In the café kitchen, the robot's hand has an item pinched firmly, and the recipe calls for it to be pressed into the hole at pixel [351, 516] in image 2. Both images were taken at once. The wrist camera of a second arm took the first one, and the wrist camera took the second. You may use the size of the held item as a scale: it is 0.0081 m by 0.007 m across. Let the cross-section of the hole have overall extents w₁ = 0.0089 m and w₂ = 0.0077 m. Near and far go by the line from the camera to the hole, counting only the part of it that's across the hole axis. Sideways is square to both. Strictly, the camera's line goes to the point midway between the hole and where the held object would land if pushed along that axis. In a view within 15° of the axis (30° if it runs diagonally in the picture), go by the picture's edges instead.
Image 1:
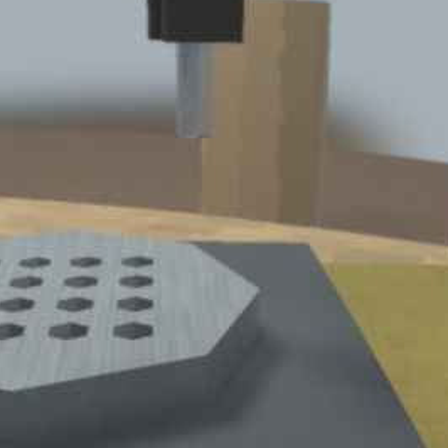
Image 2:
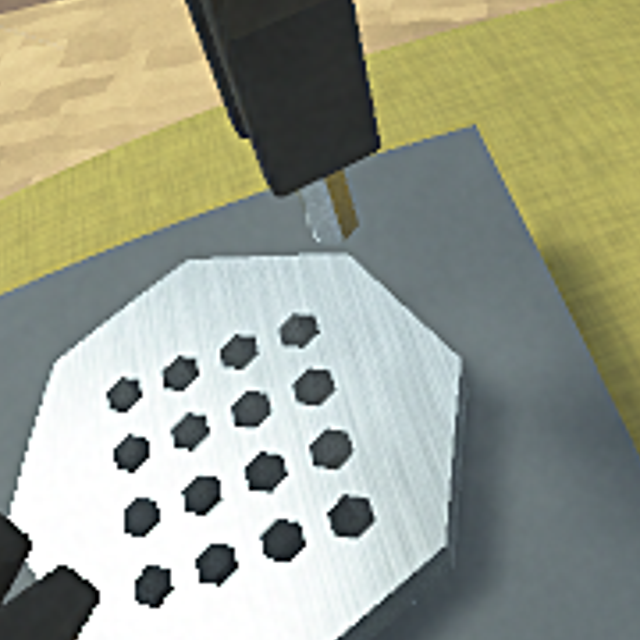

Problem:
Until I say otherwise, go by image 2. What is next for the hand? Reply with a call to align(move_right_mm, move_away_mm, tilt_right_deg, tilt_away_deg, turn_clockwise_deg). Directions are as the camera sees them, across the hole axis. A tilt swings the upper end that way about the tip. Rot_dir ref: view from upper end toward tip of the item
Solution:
align(-16.3, -31.7, 0, 0, 12)
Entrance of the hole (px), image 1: [133, 330]
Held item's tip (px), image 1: [194, 135]
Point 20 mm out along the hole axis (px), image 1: [131, 231]
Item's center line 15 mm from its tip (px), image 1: [194, 68]
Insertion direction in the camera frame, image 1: [0.02, 0.89, 0.46]
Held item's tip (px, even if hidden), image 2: [334, 228]
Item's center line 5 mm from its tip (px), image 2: [327, 207]
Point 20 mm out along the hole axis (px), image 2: [321, 465]
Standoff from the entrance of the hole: 32.4 mm
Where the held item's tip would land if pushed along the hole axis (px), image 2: [372, 341]
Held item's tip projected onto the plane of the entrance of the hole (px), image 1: [192, 273]
